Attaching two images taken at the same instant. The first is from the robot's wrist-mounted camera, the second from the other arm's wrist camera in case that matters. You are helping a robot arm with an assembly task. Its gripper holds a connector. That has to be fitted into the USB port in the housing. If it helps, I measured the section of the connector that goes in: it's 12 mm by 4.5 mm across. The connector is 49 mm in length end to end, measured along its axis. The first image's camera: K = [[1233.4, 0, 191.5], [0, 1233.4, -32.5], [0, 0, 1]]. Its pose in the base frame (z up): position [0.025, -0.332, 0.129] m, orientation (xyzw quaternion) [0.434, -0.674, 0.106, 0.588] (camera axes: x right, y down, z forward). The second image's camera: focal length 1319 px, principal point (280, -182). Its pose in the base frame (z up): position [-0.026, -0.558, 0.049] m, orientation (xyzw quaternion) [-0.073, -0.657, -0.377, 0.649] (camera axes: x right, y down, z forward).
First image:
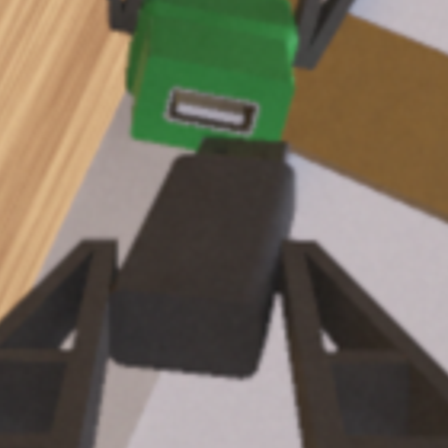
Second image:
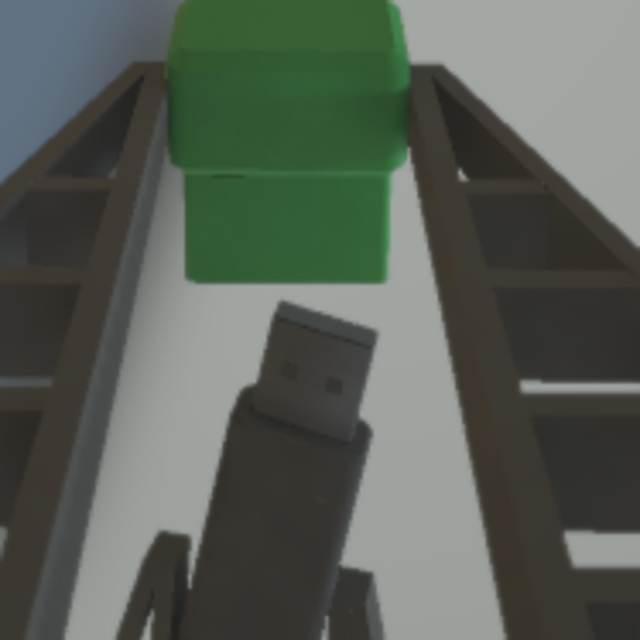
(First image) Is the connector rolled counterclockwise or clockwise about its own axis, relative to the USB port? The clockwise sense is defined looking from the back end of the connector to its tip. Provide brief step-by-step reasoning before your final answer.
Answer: Across its tip, its midline runs from (202, 149) to (289, 156)
Matched to the USB port, that would run from (204, 140) to (287, 165)
So it's rolled about 13° counterclockwise
Answer: Counterclockwise
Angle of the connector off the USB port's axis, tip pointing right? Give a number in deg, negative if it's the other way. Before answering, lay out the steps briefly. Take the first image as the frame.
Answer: Tip at (245, 153)
30 mm back along its center line: (211, 250)
If it were straight, that would be at (257, 295)
The difference has a component of 42.7 px left
At about 8.67 px/mm, that's 42.7 / 8.67 = 4.9 mm
Its back end leans asin(4.9 / 30) = 9° that way, so its tip points right
Answer: +9
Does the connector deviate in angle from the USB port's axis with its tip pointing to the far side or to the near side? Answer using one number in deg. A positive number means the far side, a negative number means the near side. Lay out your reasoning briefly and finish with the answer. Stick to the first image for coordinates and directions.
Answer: Tip at (245, 153)
30 mm back along its center line: (211, 250)
If it were straight, that would be at (257, 295)
The difference has a component of 42.0 px to the near side
At about 6.98 px/mm, that's 42.0 / 6.98 = 6.0 mm
Its back end leans asin(6.0 / 30) = 12° that way, so its tip points to the far side
Answer: +12
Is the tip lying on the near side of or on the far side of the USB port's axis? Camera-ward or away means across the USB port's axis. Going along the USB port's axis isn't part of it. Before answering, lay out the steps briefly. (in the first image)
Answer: The first image: tip at (245, 153), USB port at (211, 111)
The second image: tip at (326, 322), USB port at (287, 244)
Let g be the gap along the axis, d the offset away from the first image's camera, and s the offset to the right in the first image
s ≈ 4.4 mm
In the first image it looks 5.8 mm out along the axis: 0.52 g + 0.85 d - 0.02 s = 5.8
In the second image it looks 8.5 mm out along the axis: 0.83 g - 0.54 d + 0.16 s = 8.5
Solving: g = 9.9 mm, d = 0.8 mm
Answer: Far side
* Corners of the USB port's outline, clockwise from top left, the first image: (173, 89), (257, 105), (249, 133), (166, 118)
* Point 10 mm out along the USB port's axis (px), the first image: (213, 149)
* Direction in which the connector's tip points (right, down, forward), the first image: [0.17, -0.23, 0.96]
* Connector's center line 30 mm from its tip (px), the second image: (269, 559)
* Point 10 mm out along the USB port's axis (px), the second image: (286, 320)
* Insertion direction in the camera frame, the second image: [0.00, -0.96, -0.28]
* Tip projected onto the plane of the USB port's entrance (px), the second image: (327, 246)
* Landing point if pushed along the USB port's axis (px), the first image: (242, 115)
